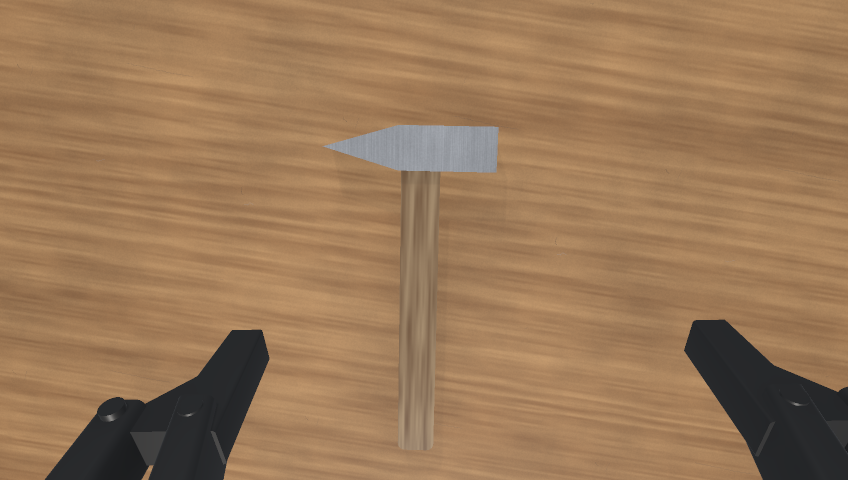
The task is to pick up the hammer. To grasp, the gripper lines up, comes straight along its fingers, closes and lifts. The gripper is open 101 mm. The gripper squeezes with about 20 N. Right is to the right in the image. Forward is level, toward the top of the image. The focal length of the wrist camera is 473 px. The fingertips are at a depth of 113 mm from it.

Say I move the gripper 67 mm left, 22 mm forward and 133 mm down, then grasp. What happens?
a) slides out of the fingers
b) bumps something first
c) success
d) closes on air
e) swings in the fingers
b

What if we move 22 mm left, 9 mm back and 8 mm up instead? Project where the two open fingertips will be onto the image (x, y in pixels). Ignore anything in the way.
(161, 394) and (606, 386)

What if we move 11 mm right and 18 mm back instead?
(312, 414) and (726, 407)

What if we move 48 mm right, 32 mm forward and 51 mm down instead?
(455, 197) and (761, 189)

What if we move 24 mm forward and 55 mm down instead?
(317, 219) and (609, 211)

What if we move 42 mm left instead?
(95, 343) and (511, 335)

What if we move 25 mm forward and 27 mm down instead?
(293, 227) and (645, 218)

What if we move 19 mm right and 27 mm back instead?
(346, 446) and (756, 440)

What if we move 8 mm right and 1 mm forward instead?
(298, 341) and (722, 332)
